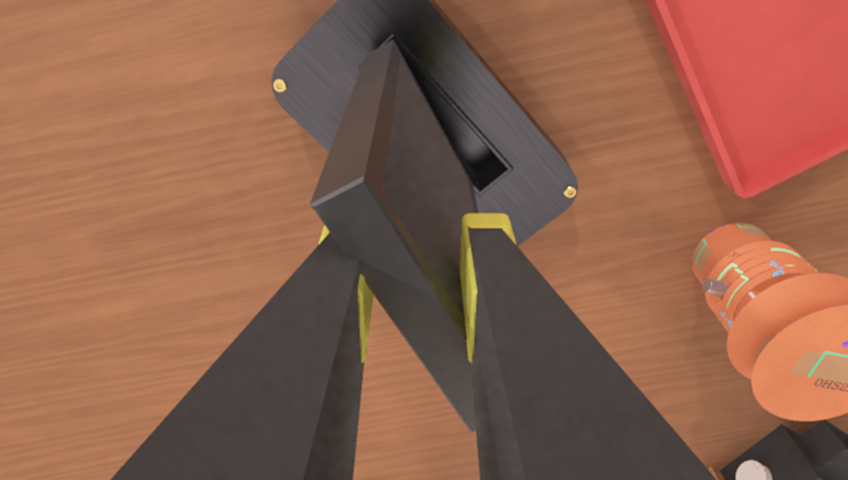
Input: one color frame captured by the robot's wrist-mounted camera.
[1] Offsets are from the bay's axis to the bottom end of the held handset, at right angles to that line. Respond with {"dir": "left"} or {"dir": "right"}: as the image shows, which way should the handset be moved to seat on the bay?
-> {"dir": "right"}
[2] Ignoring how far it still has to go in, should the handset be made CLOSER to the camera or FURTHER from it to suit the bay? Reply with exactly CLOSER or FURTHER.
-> FURTHER
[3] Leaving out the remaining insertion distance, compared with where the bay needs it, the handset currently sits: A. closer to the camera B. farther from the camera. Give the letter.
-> A
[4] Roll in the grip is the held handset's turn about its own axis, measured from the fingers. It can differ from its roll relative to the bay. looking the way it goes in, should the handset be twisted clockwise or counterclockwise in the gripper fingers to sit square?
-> clockwise
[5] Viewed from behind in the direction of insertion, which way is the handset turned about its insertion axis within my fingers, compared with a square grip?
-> Anticlockwise
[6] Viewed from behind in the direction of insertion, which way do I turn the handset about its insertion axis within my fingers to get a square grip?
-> Clockwise
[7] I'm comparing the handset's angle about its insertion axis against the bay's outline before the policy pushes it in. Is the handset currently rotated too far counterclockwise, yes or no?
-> No.
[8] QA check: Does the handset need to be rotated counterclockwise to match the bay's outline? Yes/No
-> Yes
